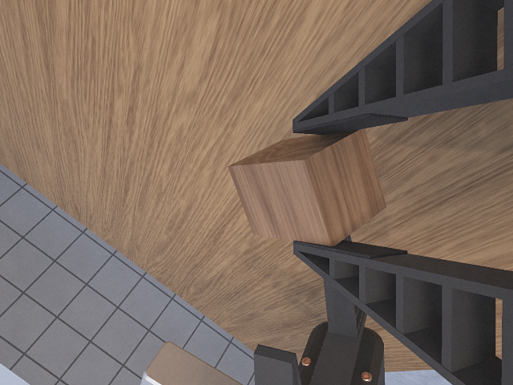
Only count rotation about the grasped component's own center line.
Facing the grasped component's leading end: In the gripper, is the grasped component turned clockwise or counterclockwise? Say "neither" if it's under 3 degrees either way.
Clockwise
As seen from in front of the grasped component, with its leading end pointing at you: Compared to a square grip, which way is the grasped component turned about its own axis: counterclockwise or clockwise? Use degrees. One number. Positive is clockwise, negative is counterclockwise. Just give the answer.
23.5
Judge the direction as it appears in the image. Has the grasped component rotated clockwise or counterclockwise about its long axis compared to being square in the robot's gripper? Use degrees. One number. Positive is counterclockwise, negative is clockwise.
23.5
